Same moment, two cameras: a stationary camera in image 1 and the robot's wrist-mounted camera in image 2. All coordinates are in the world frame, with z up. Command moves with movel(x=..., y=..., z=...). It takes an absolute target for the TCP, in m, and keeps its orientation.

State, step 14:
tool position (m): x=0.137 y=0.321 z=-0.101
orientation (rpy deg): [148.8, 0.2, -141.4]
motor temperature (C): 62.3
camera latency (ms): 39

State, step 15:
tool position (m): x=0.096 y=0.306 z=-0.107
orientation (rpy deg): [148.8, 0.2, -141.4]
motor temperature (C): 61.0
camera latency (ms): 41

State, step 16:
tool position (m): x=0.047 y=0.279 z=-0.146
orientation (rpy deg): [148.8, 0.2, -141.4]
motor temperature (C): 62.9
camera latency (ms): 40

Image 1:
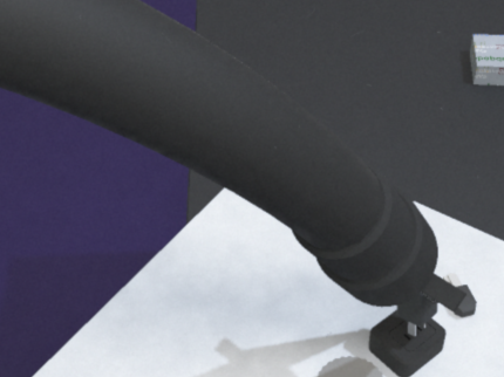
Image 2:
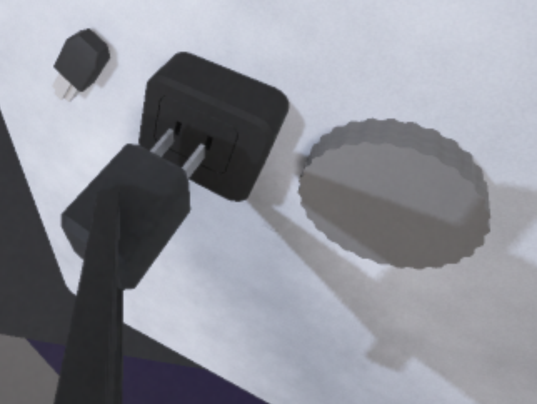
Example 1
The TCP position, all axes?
x=0.047 y=0.279 z=-0.146
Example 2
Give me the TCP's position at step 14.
x=0.137 y=0.321 z=-0.101
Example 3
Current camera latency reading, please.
40 ms
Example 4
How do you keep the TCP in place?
movel(x=0.047, y=0.279, z=-0.146)
